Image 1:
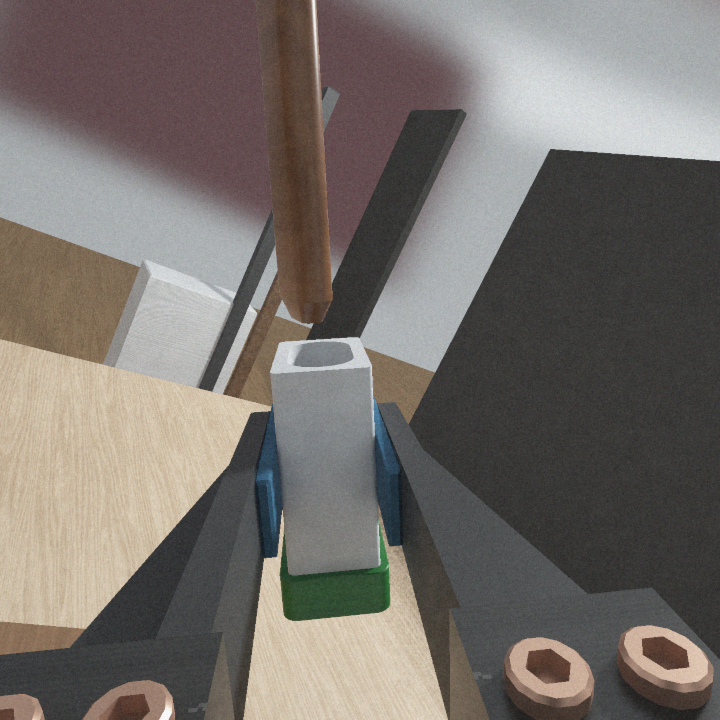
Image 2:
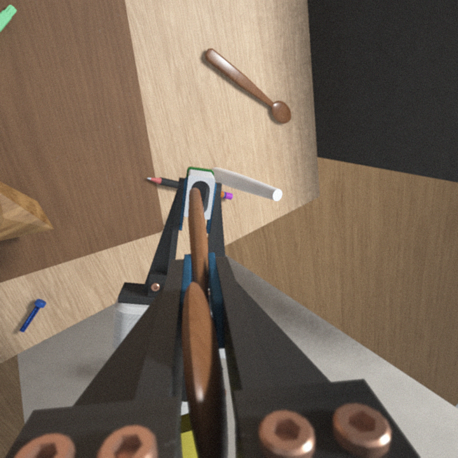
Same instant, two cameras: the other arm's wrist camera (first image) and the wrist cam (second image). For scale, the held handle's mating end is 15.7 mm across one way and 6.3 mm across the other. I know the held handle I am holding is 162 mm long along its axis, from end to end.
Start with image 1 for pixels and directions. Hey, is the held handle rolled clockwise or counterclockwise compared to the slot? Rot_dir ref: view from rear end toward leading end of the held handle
counterclockwise
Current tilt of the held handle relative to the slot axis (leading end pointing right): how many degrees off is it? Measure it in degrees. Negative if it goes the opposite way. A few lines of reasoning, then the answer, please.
Leading end at (306, 318)
30 mm back along its center line: (293, 137)
If it were straight, that would be at (293, 138)
The difference has a component of 0.6 px right
At about 6.15 px/mm, that's 0.6 / 6.15 = 0.1 mm
Its rear end leans asin(0.1 / 30) = 0° that way
=> 0
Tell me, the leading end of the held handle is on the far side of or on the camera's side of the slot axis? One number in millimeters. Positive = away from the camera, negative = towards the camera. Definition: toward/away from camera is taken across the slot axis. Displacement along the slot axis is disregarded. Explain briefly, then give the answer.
Leading end at (306, 318), slot at (320, 352)
Gap along the axis ≈ 6.3 mm
Pushed straight in, it lands at (308, 353)
Its miss has a component of 0.0 px towards the camera
Scale that way ≈ 1.19 px/mm
Offset = 0.0 / 1.19 = 0.0 mm
=> 0.0
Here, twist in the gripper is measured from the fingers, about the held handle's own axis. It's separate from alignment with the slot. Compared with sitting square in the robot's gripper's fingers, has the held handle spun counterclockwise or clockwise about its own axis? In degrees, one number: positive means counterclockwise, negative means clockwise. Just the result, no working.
9
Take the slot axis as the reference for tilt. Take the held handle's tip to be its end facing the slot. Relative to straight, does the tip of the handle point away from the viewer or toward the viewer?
away
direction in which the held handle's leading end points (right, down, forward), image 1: [0.04, 0.96, 0.27]
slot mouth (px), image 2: (199, 197)
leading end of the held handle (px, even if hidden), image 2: (196, 199)
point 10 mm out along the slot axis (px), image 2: (199, 201)
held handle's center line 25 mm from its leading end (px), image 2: (196, 210)
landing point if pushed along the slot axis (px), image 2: (196, 197)
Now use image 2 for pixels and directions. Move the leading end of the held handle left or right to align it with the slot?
right
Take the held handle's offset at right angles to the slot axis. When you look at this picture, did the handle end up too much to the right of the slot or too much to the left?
left
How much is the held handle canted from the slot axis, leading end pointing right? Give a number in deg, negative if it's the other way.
0
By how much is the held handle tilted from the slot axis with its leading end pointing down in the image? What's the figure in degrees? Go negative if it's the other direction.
-2
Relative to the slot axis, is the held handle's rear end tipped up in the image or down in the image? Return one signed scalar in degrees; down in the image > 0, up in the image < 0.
2
